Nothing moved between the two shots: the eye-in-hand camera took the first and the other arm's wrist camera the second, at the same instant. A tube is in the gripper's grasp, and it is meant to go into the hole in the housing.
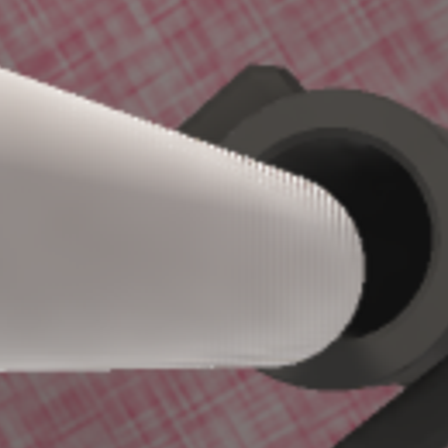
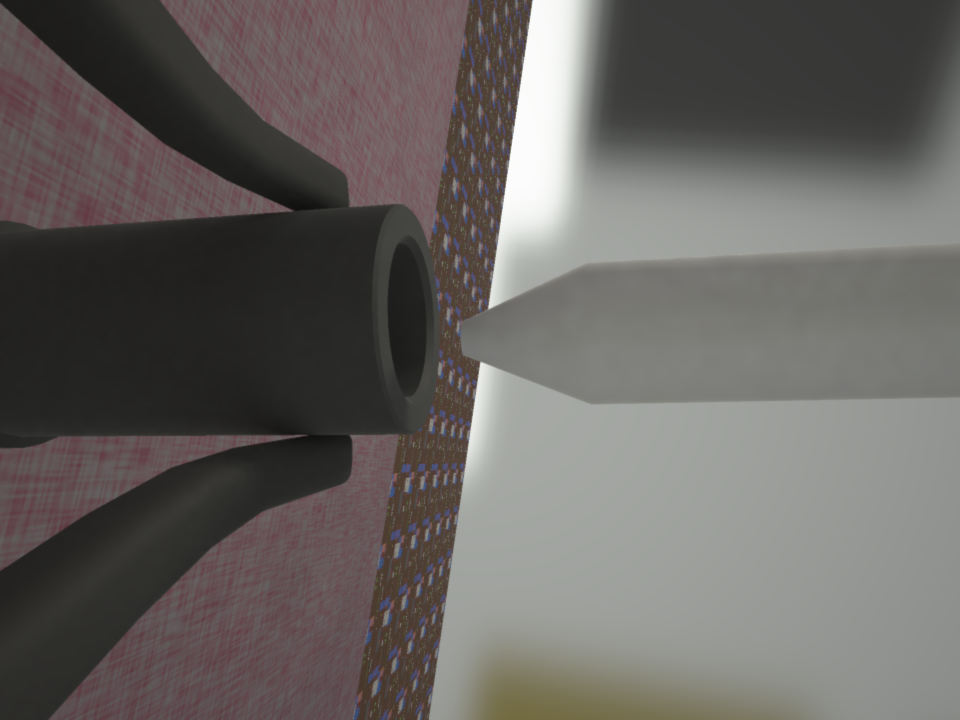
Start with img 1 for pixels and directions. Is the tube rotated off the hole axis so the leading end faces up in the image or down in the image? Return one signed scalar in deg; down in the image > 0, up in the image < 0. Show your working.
Leading end at (307, 276)
50 mm back along its center line: (131, 246)
If it were straight, that would be at (125, 256)
The difference has a component of 9.7 px up in the image
At about 15.56 px/mm, that's 9.7 / 15.56 = 0.6 mm
Its tail end leans asin(0.6 / 50) = 1° that way, so its leading end points down in the image
Answer: +1
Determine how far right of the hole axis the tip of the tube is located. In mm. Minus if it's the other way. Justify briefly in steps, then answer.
Leading end at (307, 276), hole at (328, 239)
Gap along the axis ≈ 6.5 mm
Pushed straight in, it lands at (324, 278)
Its miss has a component of 4.2 px left
Scale that way ≈ 10.82 px/mm
Offset = 4.2 / 10.82 = 0.4 mm
Answer: -0.4
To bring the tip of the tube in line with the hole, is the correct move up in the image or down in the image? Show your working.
Leading end at (307, 276), hole at (328, 239)
Gap along the axis ≈ 6.5 mm
Pushed straight in, it lands at (324, 278)
Its miss has a component of 38.9 px down in the image
Scale that way ≈ 11.05 px/mm
Offset = 38.9 / 11.05 = 3.5 mm
Answer: up
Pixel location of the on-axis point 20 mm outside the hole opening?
(273, 228)
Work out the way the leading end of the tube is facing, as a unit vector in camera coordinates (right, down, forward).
[0.31, 0.04, 0.95]
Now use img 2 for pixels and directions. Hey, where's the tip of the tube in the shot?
(463, 338)
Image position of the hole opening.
(414, 320)
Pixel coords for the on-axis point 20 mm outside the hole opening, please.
(581, 314)
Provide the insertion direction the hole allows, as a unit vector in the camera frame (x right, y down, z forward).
[-0.99, 0.03, 0.16]
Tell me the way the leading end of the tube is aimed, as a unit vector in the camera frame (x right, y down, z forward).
[-0.99, 0.03, 0.15]
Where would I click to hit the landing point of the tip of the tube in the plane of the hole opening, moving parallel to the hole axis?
(408, 340)
